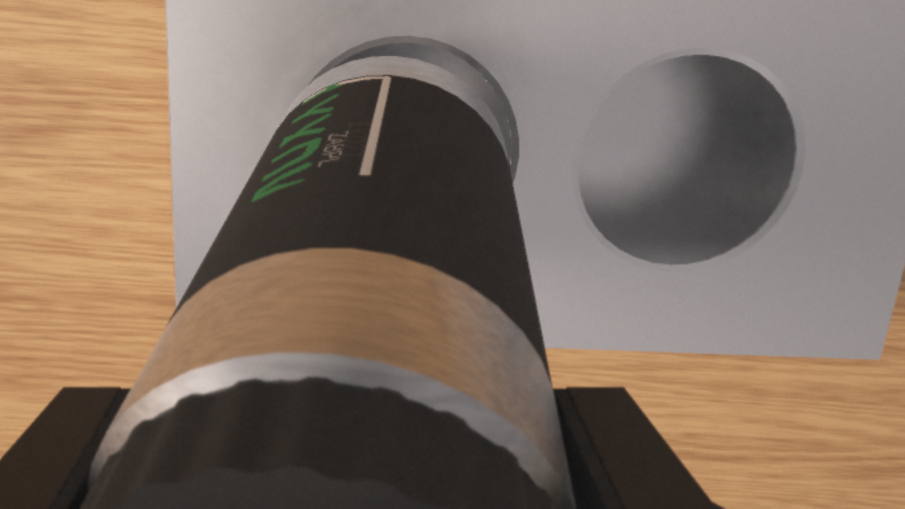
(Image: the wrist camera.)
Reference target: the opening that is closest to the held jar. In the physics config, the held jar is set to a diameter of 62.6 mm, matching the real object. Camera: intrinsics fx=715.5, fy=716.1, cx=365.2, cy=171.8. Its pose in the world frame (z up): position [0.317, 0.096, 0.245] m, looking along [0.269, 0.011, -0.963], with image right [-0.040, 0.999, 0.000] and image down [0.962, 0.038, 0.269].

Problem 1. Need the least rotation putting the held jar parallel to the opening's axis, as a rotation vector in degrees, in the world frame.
[-5, -10, 0]

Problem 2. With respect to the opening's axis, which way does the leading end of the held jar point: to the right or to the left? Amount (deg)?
6° right

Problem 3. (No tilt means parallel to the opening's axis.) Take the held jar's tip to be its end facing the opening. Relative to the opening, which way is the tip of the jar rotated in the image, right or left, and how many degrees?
Right, 6 degrees

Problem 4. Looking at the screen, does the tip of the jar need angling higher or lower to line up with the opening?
Lower

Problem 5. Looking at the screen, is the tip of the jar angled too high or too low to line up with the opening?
Too high

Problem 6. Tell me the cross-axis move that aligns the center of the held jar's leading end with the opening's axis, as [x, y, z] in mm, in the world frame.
[0.3, 4.4, 0.0]

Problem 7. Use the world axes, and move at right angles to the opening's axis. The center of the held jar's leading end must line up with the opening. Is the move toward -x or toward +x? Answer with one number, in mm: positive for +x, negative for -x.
0

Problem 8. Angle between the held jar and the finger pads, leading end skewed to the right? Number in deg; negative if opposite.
6

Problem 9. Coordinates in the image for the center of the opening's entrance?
(402, 153)

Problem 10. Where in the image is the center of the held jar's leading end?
(389, 166)

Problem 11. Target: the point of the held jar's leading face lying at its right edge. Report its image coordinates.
(498, 170)

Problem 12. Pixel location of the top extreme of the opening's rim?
(404, 43)

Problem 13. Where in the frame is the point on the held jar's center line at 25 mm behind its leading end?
(382, 209)

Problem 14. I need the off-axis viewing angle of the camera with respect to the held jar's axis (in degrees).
25

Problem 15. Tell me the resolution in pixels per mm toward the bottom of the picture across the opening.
3.3

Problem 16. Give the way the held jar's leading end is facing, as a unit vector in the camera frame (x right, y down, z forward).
[0.10, -0.43, 0.90]

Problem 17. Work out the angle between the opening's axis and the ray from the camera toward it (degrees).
14

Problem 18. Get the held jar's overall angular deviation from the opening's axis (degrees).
11
